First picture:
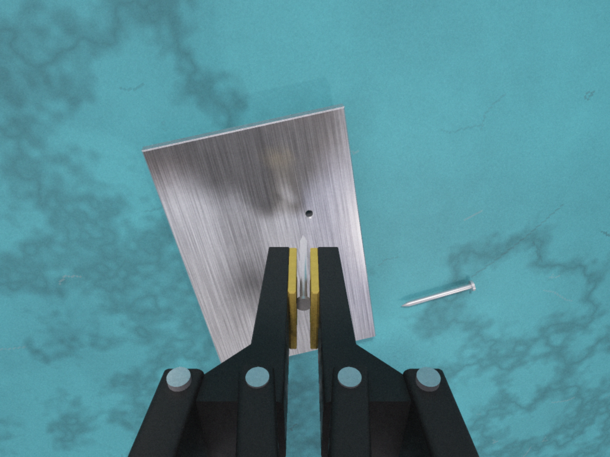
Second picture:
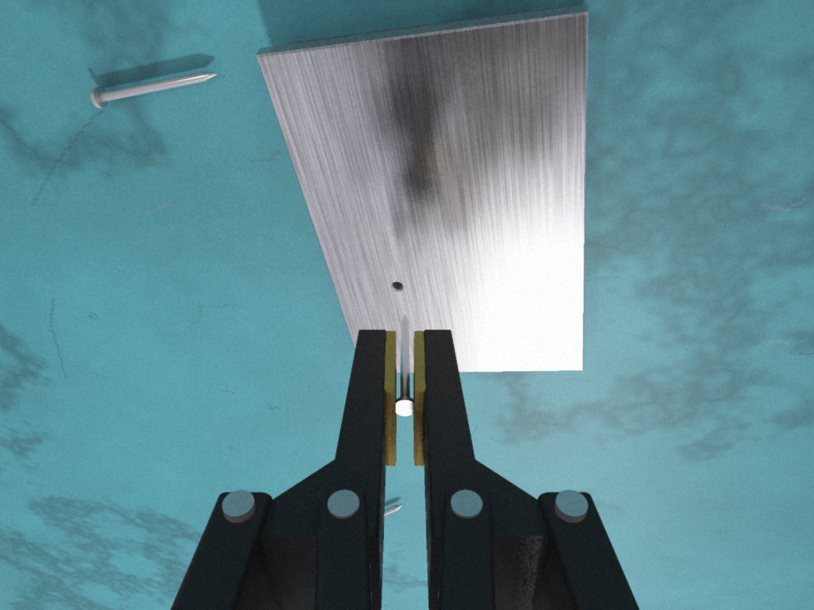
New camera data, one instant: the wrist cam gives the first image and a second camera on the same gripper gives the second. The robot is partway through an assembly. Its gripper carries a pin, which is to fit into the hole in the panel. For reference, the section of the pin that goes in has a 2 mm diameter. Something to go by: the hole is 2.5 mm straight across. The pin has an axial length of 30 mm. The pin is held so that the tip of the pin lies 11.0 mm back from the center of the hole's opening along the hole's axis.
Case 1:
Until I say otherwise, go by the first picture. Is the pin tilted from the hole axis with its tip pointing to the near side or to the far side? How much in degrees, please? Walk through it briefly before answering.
Tip at (303, 235)
20 mm back along its center line: (303, 278)
If it were straight, that would be at (313, 271)
The difference has a component of 5.4 px to the far side
At about 2.95 px/mm, that's 5.4 / 2.95 = 1.8 mm
Its tail end leans asin(1.8 / 20) = 5° that way, so its tip points to the near side
So: 5° to the near side
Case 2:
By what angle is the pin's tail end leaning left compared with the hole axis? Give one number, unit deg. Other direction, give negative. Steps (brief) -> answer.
Tip at (303, 235)
20 mm back along its center line: (303, 278)
If it were straight, that would be at (313, 271)
The difference has a component of 11.5 px left
At about 3.62 px/mm, that's 11.5 / 3.62 = 3.2 mm
Its tail end leans asin(3.2 / 20) = 9° that way, so its tip points right
So: 9
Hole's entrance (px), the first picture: (309, 214)
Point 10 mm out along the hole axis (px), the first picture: (313, 228)
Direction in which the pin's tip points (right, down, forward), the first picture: [0.00, -0.60, 0.80]
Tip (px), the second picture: (405, 315)
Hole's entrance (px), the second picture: (397, 286)
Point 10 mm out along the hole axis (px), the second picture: (391, 314)
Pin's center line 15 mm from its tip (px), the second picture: (405, 357)
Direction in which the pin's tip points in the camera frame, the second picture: [0.00, -0.60, 0.80]
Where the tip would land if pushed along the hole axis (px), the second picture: (410, 283)
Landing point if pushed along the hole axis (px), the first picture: (299, 218)
